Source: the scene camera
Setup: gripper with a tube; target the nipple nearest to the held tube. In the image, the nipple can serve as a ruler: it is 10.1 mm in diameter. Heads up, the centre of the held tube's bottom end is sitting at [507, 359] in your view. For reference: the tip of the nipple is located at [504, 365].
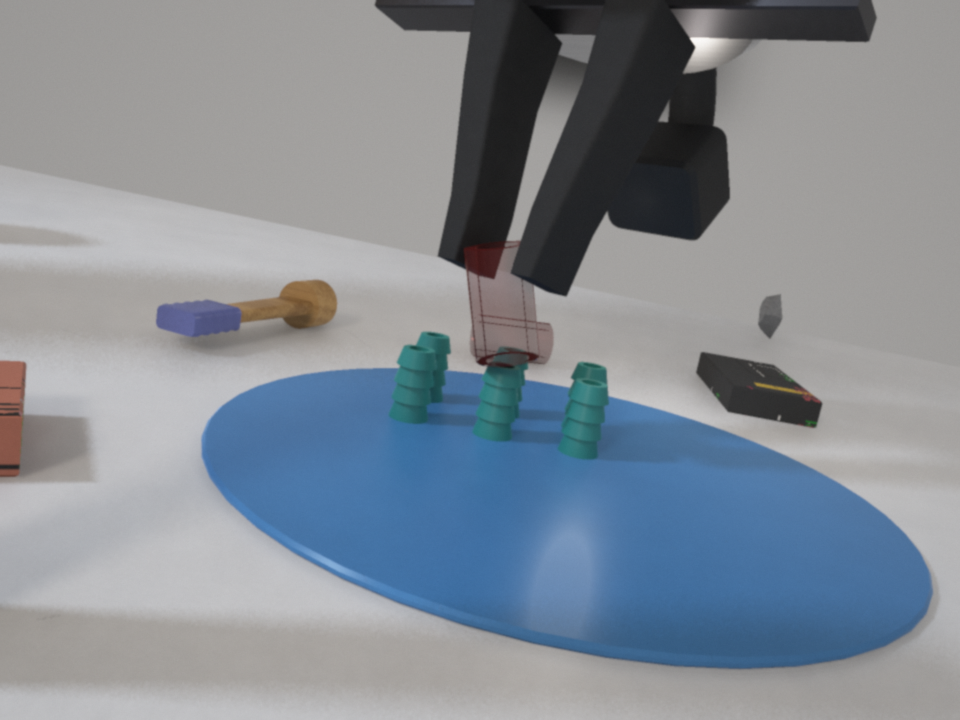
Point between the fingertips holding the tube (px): [501, 276]
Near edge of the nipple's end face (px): [504, 368]
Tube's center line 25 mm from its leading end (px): [498, 257]
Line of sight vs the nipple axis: 78°
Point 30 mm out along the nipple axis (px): [526, 245]
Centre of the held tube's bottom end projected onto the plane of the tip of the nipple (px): [506, 367]
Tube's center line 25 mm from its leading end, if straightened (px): [526, 257]
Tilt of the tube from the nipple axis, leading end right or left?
Right
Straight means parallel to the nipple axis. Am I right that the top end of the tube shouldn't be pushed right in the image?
No
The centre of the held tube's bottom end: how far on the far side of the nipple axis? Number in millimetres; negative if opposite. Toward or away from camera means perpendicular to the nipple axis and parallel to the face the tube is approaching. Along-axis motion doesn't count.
-2
